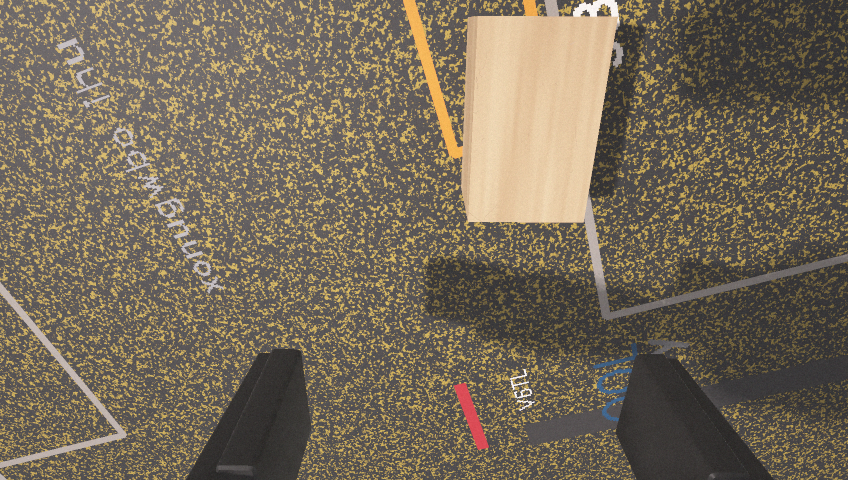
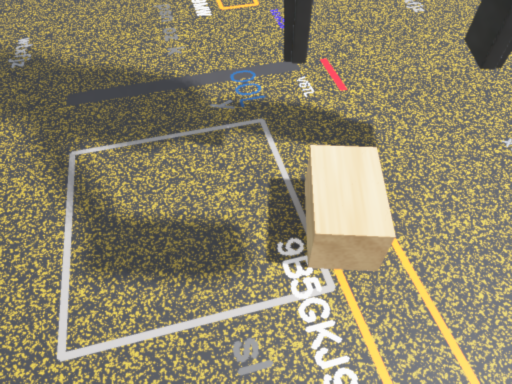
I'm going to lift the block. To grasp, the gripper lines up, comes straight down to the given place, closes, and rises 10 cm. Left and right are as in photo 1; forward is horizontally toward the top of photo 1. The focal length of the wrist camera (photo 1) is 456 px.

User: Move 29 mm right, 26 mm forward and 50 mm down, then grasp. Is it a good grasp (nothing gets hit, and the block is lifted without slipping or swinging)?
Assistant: Yes

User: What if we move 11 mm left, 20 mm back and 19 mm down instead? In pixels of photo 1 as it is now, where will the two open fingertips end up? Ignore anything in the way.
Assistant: (292, 394) and (547, 397)

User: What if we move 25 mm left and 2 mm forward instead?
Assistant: (199, 385) and (518, 389)

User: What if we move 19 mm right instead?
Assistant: (386, 391) and (704, 395)

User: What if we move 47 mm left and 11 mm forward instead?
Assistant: (99, 354) and (428, 358)

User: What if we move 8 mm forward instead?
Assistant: (303, 364) and (630, 369)
